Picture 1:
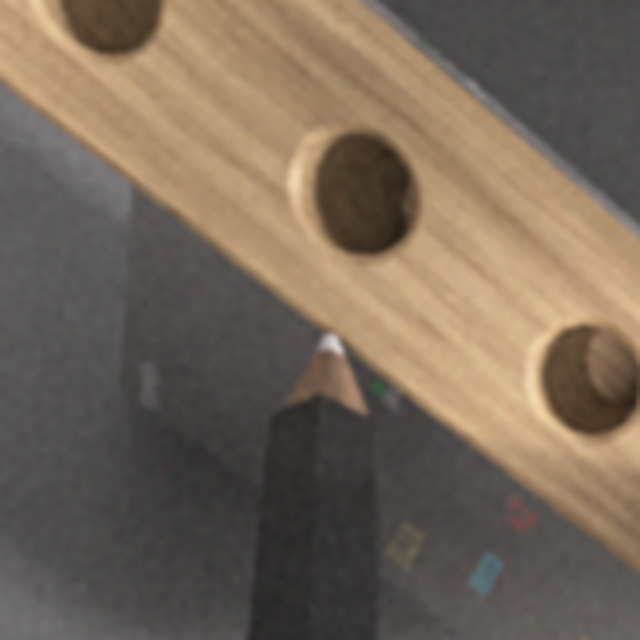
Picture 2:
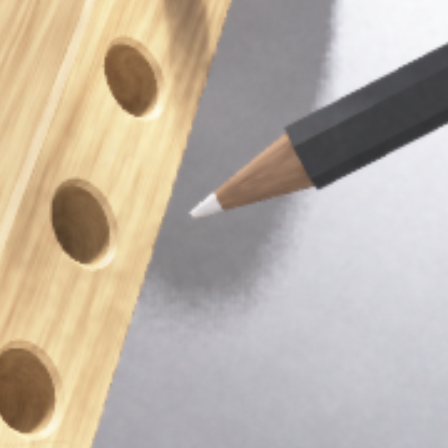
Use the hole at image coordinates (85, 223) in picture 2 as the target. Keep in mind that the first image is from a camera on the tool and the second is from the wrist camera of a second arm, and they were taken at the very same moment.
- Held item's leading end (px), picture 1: [330, 338]
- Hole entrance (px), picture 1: [355, 194]
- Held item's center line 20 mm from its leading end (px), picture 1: [325, 452]
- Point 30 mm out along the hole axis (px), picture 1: [229, 169]
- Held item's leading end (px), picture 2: [192, 215]
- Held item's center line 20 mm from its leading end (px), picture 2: [311, 153]
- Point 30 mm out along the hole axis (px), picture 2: [238, 162]
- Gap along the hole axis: 8.7 mm
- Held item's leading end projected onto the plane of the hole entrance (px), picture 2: [150, 231]
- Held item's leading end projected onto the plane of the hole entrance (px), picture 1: [359, 335]

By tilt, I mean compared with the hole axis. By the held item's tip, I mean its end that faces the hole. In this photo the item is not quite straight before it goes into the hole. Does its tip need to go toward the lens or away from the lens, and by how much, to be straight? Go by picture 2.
Away from the lens, 31.0°

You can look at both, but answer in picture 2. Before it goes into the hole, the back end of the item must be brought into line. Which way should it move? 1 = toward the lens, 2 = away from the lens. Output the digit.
1

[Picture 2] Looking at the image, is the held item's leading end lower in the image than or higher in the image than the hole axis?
Lower

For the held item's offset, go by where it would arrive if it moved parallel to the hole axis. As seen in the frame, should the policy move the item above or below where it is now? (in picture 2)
Above

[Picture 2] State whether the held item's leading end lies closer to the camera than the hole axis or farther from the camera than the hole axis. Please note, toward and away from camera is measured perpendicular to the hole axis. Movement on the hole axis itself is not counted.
Farther

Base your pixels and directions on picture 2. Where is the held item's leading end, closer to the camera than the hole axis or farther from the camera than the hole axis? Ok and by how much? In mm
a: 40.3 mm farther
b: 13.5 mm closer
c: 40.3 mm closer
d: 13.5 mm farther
d

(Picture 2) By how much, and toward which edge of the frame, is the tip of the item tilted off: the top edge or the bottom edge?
6.3° toward the bottom edge

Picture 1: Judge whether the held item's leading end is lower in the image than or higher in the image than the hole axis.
Lower

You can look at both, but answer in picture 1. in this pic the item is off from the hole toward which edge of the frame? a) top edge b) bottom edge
b
